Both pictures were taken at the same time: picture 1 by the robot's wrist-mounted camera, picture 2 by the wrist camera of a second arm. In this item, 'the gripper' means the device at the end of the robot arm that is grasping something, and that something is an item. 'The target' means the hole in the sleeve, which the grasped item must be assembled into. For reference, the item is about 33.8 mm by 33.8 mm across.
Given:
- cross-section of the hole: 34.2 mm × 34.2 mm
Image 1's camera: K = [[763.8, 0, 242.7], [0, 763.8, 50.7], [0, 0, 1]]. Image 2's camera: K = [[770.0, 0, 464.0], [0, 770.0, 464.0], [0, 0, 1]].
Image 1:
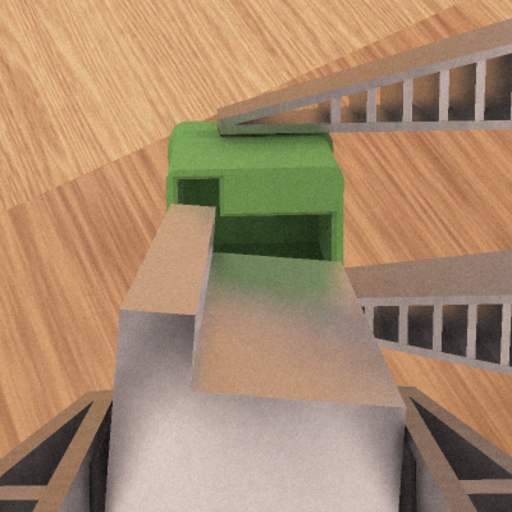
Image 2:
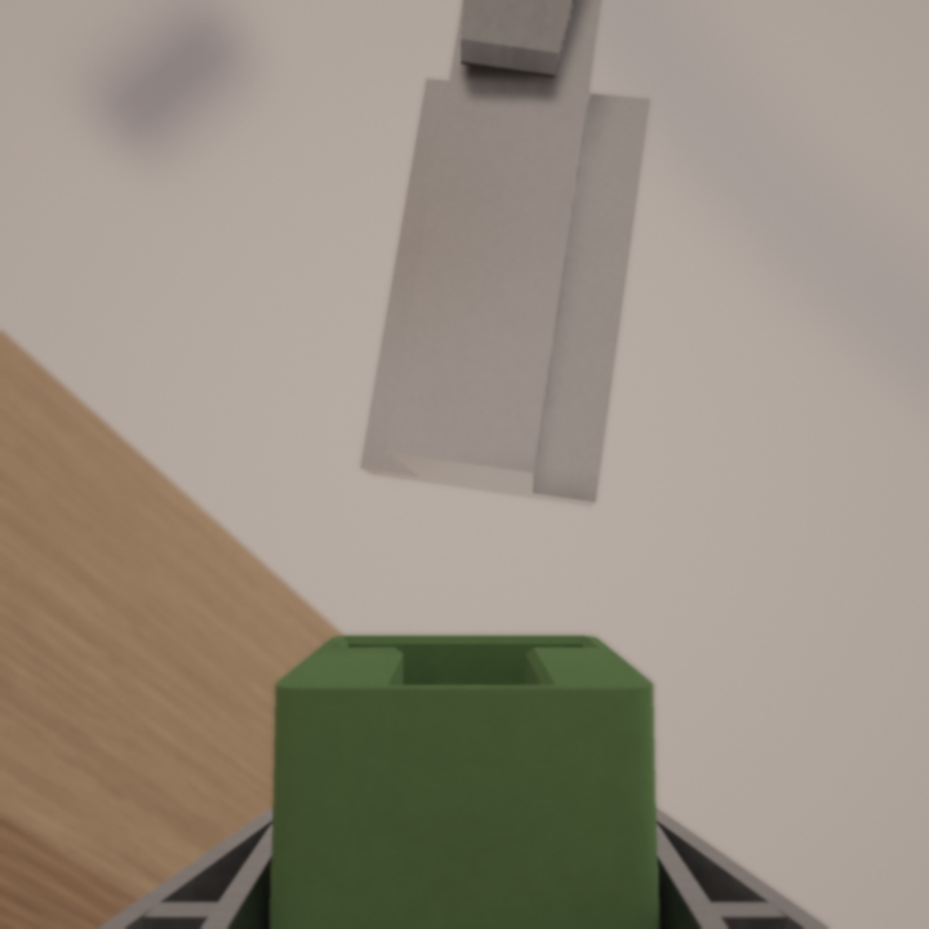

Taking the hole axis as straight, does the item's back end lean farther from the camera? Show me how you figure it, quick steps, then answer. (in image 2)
If it were straight, the item would be seen about 94° from end-on
It's seen about 95° from end-on
Its back end leans 95 - 94 = 1° farther from the camera, so its tip points closer to the camera
Final answer: yes

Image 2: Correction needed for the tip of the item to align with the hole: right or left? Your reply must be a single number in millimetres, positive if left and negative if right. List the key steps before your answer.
Tip at (471, 478), hole at (464, 656)
Gap along the axis ≈ 22.4 mm
Pushed straight in, it lands at (471, 653)
Its miss has a component of 7.1 px right
Scale that way ≈ 7.89 px/mm
Offset = 7.1 / 7.89 = 0.9 mm
Final answer: 0.9

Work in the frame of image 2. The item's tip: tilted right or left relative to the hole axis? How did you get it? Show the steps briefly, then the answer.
Tip at (471, 478)
50 mm back along its center line: (526, 121)
If it were straight, that would be at (471, 111)
The difference has a component of 55.7 px right
At about 7.31 px/mm, that's 55.7 / 7.31 = 7.6 mm
Its back end leans asin(7.6 / 50) = 9° that way, so its tip points left
Final answer: left

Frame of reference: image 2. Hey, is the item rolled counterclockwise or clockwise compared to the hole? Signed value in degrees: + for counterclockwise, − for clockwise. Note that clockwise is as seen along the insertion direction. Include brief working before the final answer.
Across its tip, its midline runs from (346, 460) to (601, 497)
Matched to the hole, that would run from (343, 459) to (599, 498)
So it's rolled about 5° clockwise
Final answer: -5

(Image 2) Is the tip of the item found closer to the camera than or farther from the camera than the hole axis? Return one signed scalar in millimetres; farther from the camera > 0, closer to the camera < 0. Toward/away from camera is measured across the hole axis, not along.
1.9

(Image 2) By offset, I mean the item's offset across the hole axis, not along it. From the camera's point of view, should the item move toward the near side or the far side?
Toward the near side.

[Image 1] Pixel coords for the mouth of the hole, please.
(255, 253)

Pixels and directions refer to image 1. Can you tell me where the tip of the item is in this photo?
(251, 296)

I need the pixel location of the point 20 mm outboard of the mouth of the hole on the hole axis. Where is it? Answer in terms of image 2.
(464, 496)

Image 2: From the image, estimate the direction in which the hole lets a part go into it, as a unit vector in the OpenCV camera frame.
[0.00, 1.00, -0.08]

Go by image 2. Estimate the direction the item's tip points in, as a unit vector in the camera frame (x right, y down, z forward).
[-0.15, 0.98, -0.11]

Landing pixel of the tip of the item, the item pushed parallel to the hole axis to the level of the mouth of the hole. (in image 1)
(247, 249)

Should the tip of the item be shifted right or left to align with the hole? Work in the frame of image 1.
right
